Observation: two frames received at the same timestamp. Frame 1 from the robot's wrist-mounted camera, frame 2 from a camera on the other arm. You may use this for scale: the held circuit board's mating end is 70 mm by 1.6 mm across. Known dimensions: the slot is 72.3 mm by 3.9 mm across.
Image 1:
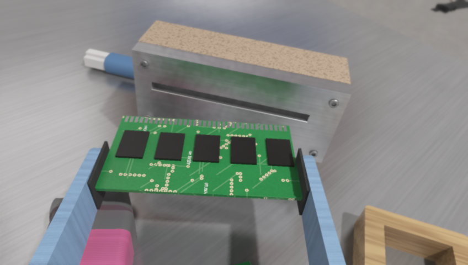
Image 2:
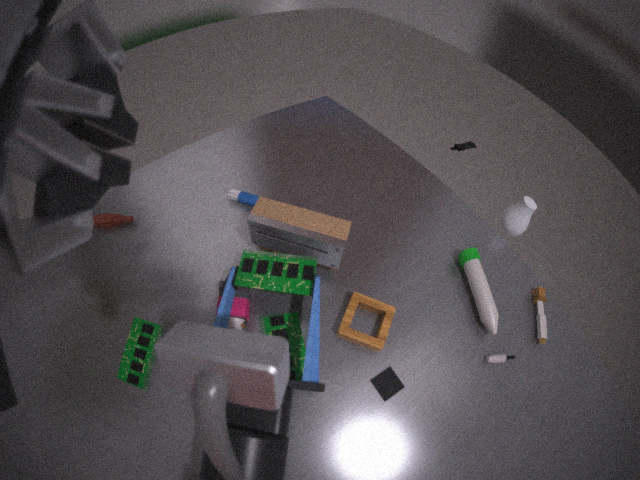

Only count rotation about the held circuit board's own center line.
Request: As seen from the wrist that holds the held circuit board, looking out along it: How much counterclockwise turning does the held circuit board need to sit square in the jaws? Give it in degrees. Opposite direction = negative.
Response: 2
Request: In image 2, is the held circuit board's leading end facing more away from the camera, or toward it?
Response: Away
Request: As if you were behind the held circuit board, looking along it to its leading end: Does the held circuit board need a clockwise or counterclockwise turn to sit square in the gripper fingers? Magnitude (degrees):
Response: 2° counterclockwise
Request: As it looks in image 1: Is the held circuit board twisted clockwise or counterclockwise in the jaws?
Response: Clockwise
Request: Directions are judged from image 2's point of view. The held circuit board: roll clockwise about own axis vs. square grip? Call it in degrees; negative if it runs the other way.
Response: 2
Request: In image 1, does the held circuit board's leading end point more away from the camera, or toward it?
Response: Away
